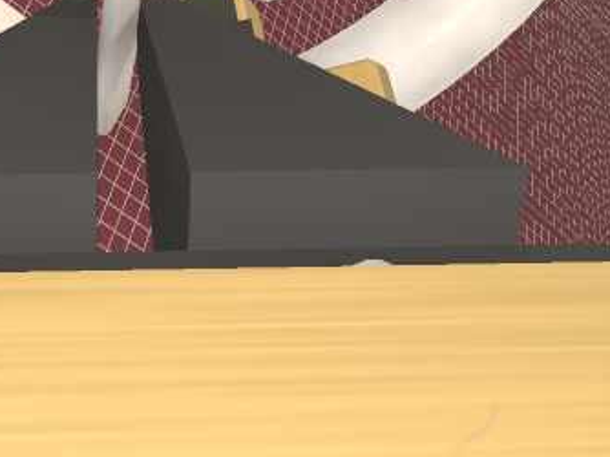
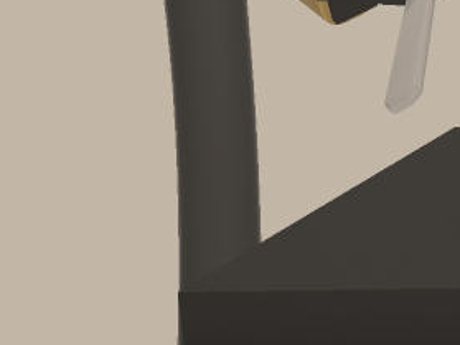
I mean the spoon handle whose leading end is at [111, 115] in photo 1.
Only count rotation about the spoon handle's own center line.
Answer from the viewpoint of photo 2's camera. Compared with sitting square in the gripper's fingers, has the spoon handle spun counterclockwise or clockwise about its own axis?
Counterclockwise
